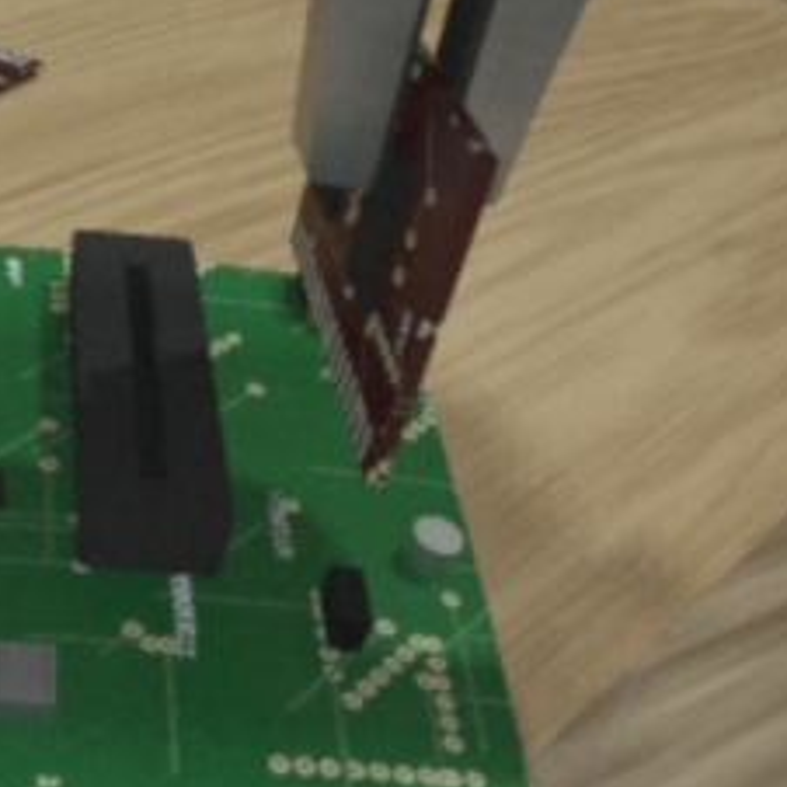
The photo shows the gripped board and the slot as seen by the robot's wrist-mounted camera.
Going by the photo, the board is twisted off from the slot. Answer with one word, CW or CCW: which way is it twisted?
CCW
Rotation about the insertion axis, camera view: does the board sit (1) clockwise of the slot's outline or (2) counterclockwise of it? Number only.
2
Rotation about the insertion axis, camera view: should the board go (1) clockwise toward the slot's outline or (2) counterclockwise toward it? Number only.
1
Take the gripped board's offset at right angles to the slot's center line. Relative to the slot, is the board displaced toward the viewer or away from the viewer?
Toward the viewer
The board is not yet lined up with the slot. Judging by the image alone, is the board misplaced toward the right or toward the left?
Toward the right
